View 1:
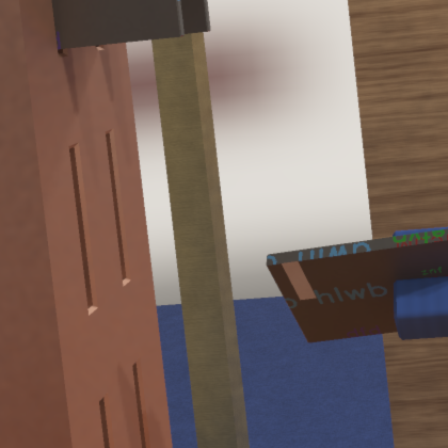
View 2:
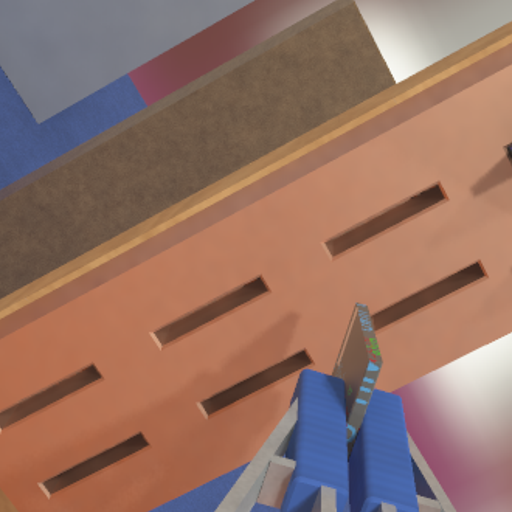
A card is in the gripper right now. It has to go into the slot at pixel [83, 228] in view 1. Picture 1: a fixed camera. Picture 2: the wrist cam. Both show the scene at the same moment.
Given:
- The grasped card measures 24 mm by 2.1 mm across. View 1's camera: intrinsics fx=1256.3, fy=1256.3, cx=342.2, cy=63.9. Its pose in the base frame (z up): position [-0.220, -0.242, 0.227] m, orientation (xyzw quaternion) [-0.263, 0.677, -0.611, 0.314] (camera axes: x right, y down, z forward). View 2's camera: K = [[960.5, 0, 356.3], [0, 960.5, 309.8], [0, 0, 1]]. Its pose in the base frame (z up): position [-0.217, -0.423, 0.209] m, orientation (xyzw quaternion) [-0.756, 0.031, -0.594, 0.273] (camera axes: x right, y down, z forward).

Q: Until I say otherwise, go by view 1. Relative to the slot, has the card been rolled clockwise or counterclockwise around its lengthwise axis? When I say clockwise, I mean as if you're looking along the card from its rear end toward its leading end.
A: counterclockwise

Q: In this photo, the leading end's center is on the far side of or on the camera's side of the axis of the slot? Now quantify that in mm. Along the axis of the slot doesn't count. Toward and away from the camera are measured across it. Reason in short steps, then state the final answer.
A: View 1: leading end at (287, 300), slot at (83, 228)
View 2: leading end at (340, 366), slot at (384, 221)
Let g be the gap along the axis, d the offset away from view 1's camera, and s the offset downward in view 1
s ≈ 14.0 mm
In view 1 it looks 31.9 mm out along the axis: 0.94 g + 0.33 d - 0.01 s = 31.9
In view 2 it looks 23.4 mm out along the axis: 0.27 g + 0.96 d + 0.08 s = 23.4
Solving: g = 28.8 mm, d = 15.1 mm
Final answer: 15.1 mm to the far side

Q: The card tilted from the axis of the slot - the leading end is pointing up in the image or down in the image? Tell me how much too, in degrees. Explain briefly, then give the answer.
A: Leading end at (287, 300)
10 mm back along its center line: (347, 292)
If it were straight, that would be at (348, 296)
The difference has a component of 3.7 px up in the image
At about 6.26 px/mm, that's 3.7 / 6.26 = 0.6 mm
Its rear end leans asin(0.6 / 10) = 3° that way, so its leading end points down in the image
Final answer: 3° down

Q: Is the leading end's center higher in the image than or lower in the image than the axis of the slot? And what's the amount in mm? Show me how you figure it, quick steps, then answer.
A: Leading end at (287, 300), slot at (83, 228)
Gap along the axis ≈ 28.7 mm
Pushed straight in, it lands at (118, 313)
Its miss has a component of 87.4 px down in the image
Scale that way ≈ 6.27 px/mm
Offset = 87.4 / 6.27 = 13.9 mm
Final answer: 13.9 mm lower

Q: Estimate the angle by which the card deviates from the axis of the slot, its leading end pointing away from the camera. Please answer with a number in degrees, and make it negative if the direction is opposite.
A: 5

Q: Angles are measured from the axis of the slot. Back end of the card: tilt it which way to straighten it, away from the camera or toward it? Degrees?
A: Away from the camera, 5°
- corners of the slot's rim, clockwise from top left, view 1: (70, 149), (77, 146), (96, 304), (89, 310)
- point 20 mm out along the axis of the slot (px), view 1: (208, 217)
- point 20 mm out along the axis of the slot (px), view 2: (390, 251)
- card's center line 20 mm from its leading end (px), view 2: (345, 406)
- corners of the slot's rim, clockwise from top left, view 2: (324, 243), (437, 184), (445, 199), (332, 258)
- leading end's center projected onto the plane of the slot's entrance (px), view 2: (339, 309)
